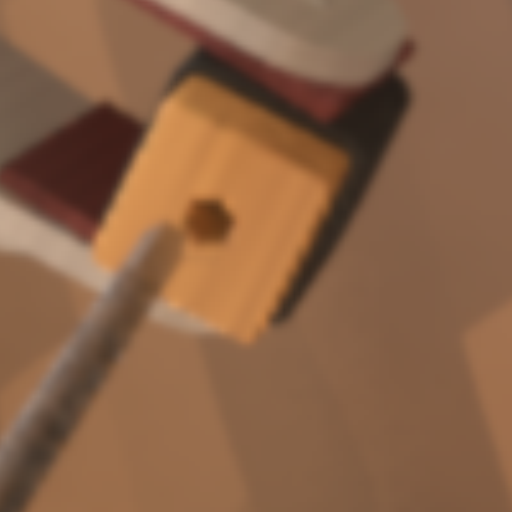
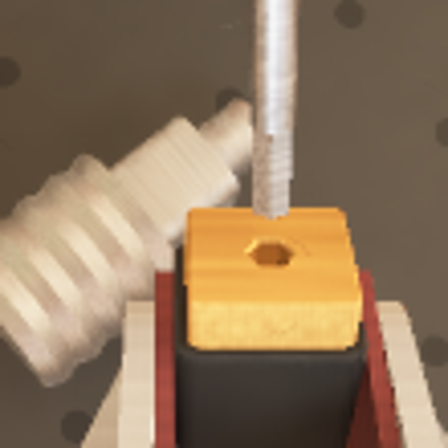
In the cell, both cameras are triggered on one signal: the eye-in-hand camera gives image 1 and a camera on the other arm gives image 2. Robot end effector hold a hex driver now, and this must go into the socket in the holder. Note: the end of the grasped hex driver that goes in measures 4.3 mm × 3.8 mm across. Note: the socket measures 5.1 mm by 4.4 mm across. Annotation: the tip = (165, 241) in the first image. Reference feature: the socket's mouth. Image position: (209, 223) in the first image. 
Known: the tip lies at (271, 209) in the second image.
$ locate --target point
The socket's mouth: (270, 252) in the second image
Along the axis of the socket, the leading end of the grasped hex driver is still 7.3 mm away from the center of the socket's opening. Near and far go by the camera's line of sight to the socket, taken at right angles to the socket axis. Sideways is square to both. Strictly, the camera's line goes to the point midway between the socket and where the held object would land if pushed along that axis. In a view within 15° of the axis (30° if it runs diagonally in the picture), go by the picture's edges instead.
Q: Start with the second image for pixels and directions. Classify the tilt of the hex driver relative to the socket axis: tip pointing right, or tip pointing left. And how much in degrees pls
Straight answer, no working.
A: 4.1° right
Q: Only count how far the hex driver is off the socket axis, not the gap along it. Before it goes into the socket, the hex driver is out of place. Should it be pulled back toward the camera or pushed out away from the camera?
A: Pushed out
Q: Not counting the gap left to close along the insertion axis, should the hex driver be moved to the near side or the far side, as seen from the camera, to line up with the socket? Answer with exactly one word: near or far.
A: far
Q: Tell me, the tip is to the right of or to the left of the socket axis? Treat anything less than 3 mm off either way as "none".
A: none
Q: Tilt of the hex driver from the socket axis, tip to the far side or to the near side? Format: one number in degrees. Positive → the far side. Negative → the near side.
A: -3.7
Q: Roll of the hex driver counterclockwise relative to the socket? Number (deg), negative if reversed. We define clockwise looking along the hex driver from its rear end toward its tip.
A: 23.1
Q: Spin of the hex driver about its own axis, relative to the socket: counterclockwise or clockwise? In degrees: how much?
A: 23.1° counterclockwise
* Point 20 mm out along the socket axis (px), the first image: (129, 322)
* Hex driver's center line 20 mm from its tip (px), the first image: (100, 341)
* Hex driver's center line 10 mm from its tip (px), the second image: (272, 123)
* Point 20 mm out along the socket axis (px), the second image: (287, 92)
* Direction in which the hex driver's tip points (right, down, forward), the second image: [0.06, 0.75, 0.66]
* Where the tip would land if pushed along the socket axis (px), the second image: (266, 263)
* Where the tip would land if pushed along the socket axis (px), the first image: (194, 207)
